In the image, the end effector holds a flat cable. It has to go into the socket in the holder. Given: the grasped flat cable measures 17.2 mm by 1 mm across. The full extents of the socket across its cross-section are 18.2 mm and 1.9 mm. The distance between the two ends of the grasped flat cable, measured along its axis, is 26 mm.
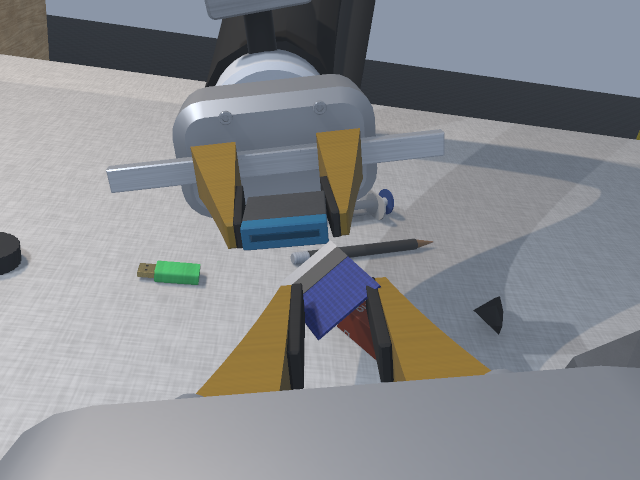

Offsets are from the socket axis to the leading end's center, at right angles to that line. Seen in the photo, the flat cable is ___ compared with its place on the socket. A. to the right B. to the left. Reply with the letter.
A

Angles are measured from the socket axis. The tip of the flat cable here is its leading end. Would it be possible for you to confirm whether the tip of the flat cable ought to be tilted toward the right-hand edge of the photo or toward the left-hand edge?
It ought to be tilted toward the right-hand edge.

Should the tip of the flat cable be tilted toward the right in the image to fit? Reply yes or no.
yes

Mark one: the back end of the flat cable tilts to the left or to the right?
right

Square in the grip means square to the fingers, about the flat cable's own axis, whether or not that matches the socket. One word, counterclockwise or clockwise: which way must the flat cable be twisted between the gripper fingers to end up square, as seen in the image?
clockwise

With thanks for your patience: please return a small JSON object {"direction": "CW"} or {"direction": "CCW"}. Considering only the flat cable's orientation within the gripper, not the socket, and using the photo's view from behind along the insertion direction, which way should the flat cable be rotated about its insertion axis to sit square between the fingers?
{"direction": "CW"}

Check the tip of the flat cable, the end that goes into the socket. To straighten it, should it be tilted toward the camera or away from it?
Toward the camera

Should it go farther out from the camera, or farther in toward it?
Farther in toward the camera, 1.1 mm.

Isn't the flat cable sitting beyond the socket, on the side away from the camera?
Yes

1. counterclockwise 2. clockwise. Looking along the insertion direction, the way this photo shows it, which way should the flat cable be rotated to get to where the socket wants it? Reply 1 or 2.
2

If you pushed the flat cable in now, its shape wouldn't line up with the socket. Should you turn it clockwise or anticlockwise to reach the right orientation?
Turn it clockwise.

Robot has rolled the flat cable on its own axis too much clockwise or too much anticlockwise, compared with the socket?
anticlockwise
